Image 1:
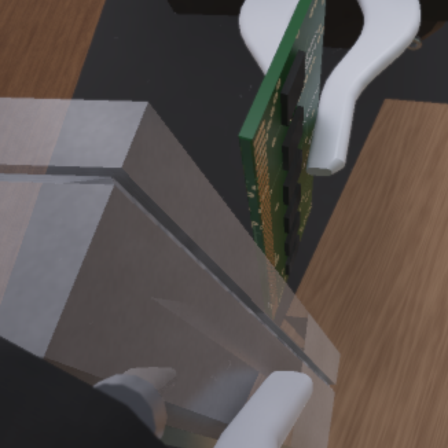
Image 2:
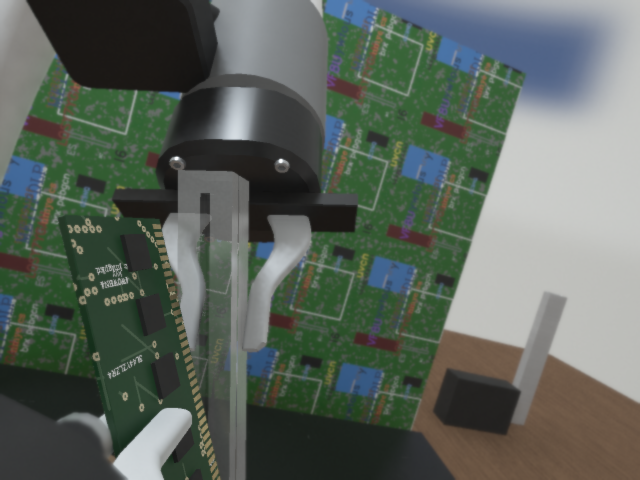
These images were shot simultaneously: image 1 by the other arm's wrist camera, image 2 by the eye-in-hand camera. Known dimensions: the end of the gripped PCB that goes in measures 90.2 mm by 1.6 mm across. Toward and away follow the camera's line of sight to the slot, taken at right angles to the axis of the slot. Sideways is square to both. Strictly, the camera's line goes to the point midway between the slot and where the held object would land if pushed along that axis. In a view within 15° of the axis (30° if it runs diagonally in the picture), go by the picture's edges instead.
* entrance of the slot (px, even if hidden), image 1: (244, 283)
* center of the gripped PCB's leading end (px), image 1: (261, 263)
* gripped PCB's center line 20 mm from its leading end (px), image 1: (295, 169)
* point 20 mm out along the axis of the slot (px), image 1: (270, 178)
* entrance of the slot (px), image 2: (203, 363)
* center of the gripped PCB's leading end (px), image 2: (197, 391)
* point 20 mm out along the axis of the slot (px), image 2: (176, 391)
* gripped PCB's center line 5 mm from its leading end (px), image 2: (188, 399)
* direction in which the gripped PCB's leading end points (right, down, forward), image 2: [0.10, -0.05, 0.99]
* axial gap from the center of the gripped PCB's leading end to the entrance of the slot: 5.5 mm
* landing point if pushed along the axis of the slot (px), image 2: (203, 383)
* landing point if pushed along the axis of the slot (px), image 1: (254, 293)

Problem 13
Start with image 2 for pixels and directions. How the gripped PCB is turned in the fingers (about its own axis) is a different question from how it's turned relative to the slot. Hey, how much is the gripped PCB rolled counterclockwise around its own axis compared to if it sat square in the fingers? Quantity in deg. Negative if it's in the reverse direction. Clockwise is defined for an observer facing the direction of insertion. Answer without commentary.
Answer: 14

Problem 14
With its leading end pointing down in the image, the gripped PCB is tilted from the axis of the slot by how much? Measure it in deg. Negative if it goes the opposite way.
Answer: 0

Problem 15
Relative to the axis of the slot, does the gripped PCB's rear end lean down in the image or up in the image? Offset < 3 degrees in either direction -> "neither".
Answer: neither

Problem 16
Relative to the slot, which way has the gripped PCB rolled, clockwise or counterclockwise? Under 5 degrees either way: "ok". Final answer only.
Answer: counterclockwise

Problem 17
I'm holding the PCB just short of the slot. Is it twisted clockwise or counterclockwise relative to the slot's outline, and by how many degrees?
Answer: Counterclockwise, 14 degrees.

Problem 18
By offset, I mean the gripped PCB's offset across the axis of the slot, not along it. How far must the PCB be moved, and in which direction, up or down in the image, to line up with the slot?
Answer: 5.6 mm up

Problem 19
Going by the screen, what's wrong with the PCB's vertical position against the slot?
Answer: It's low

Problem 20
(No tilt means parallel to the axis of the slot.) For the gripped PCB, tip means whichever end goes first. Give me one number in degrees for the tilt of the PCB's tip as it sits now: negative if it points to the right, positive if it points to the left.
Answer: -7°

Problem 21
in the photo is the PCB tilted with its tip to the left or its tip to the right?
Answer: right

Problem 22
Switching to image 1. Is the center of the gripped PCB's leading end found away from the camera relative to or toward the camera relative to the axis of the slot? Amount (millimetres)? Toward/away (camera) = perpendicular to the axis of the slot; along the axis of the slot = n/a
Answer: away, 5.3 mm

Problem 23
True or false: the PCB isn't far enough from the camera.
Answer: False
